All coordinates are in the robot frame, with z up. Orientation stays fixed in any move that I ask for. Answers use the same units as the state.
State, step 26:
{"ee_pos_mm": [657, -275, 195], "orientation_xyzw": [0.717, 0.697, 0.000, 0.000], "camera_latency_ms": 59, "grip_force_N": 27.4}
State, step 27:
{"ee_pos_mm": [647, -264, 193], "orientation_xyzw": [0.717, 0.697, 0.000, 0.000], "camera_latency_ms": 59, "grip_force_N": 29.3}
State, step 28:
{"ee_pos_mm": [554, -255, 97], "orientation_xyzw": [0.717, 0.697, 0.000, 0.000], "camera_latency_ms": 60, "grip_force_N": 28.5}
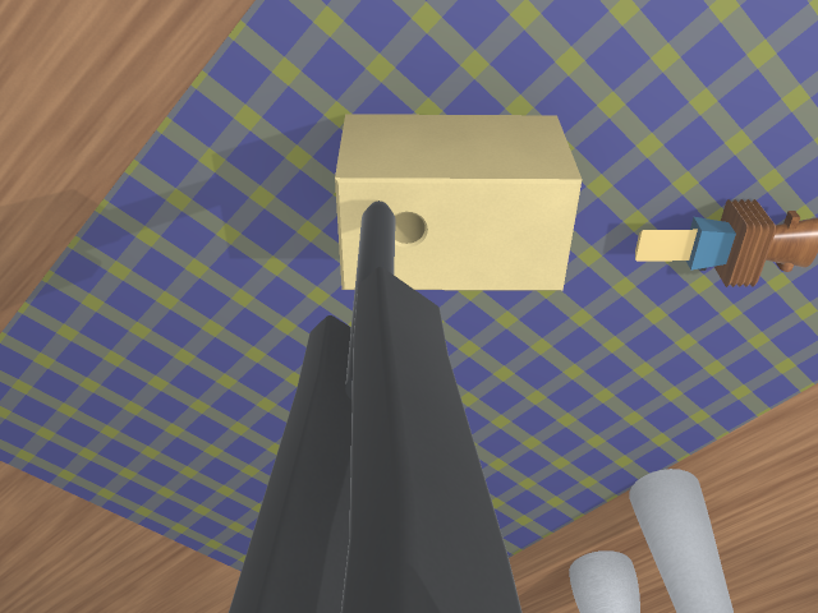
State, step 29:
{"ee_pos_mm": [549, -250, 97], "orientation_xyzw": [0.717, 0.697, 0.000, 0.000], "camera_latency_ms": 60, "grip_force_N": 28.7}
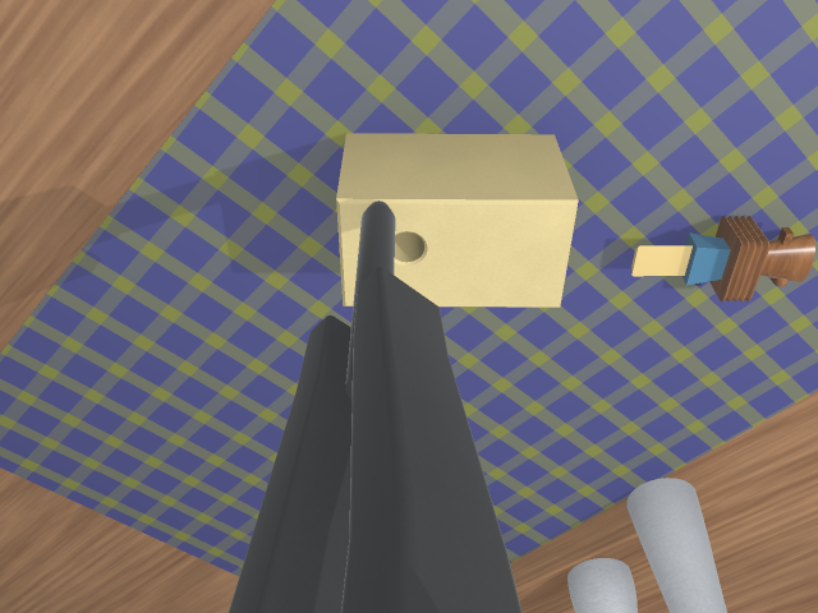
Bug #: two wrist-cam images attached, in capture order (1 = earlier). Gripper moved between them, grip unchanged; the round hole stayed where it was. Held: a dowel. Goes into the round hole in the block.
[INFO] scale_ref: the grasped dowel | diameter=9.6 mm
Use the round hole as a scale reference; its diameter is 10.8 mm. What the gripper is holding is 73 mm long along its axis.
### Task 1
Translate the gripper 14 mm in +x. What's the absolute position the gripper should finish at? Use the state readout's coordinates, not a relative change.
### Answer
[563, -250, 97]
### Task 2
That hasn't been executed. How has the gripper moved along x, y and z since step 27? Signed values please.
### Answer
[-98, 14, -96]
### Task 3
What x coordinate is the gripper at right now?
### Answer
549
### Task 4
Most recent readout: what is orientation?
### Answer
[0.717, 0.697, 0.000, 0.000]
